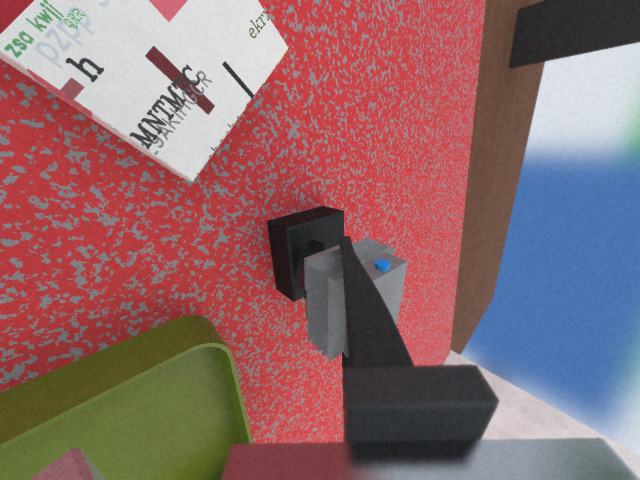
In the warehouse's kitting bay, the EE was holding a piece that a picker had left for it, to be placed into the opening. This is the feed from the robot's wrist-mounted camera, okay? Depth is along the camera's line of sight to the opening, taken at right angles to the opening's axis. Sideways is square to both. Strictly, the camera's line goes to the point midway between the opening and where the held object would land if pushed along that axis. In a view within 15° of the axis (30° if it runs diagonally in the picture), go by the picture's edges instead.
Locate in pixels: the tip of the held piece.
(311, 269)
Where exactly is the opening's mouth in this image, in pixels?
(312, 258)
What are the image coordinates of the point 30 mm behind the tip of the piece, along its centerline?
(340, 288)
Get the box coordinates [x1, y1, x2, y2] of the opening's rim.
[298, 240, 326, 275]
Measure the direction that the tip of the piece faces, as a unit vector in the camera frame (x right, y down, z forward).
[-0.64, -0.31, 0.70]
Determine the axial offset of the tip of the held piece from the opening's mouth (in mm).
8.0 mm
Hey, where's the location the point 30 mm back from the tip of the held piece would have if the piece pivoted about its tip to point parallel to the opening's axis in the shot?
(341, 285)
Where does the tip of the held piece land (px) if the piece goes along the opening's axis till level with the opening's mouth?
(304, 266)
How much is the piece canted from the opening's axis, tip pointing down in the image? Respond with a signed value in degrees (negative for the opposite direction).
-3.2
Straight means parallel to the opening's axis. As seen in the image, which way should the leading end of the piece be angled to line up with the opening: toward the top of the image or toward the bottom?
bottom
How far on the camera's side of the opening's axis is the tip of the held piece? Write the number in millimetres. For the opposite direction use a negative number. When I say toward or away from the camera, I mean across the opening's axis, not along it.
+3.6
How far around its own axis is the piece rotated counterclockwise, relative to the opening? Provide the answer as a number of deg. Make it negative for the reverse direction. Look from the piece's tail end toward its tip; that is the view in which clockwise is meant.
-0.9
